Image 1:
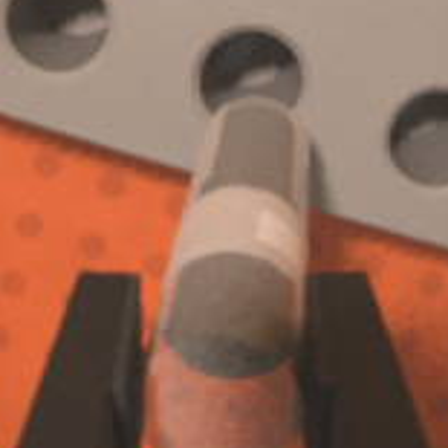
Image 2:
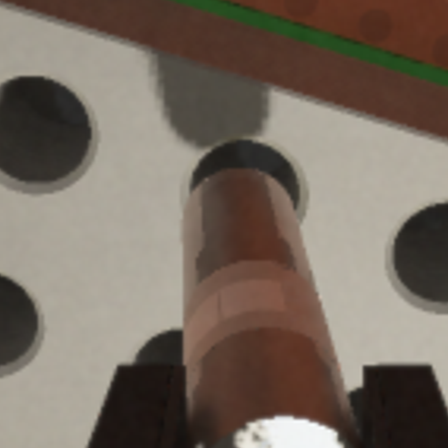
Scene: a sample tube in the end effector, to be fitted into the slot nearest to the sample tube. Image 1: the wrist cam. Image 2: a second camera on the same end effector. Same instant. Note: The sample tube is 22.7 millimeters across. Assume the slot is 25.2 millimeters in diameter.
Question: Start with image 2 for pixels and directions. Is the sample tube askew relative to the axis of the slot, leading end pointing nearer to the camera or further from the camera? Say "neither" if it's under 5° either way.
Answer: neither
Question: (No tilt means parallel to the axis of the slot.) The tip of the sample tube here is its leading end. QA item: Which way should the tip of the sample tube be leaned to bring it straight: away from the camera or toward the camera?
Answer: The tip should be leaned 3° toward the camera.
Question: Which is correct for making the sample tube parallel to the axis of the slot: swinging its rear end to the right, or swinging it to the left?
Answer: Left
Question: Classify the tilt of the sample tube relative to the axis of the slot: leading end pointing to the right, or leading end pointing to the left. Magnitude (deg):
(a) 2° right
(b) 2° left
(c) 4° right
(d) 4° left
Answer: d
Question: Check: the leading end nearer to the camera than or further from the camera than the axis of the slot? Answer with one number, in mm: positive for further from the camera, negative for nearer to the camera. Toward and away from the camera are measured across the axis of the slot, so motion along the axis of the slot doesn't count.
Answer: -6
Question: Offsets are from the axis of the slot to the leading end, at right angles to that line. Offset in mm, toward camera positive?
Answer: 6 mm
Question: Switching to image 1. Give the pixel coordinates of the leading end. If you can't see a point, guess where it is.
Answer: (256, 144)
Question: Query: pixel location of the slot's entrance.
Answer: (251, 83)
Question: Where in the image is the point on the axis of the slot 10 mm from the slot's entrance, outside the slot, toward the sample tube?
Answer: (252, 94)
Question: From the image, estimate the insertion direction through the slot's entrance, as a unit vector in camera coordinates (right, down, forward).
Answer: [0.00, -0.25, 0.97]
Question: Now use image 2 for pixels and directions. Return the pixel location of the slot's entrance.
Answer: (244, 196)
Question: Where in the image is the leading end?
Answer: (238, 220)
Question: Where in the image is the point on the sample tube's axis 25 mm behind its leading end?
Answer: (245, 267)
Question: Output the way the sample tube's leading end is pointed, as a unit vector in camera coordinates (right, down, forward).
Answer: [-0.08, -0.28, 0.96]
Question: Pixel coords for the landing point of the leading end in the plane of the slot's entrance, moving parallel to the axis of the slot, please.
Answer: (242, 170)
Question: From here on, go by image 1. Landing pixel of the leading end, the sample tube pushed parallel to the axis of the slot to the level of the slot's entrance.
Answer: (252, 107)
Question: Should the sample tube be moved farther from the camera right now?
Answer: No
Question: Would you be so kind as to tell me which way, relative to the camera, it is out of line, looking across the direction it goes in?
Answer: Away from the camera
